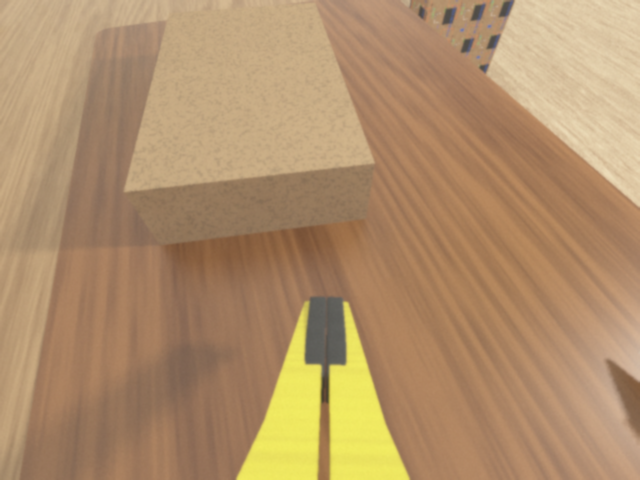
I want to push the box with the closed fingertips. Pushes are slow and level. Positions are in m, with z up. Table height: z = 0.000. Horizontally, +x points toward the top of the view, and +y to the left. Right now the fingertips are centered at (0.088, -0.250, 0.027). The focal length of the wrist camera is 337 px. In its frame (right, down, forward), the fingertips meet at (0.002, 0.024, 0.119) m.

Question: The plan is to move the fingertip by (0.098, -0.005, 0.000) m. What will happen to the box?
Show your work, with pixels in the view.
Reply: The push goes from (326, 307) to (333, 133).
In the view, it goes mostly up.
The center of mass is at (252, 100). Projected to the push's height, it's at (250, 88).
The push's line passes right of the center of mass.
Pushing up, right of the center of mass, turns it counterclockwise.
Answer: It slides, and turns counterclockwise by about 10° (seen from above).

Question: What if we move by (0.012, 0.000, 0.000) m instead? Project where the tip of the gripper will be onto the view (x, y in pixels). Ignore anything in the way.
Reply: (325, 277)

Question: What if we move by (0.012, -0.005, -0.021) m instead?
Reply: (338, 301)
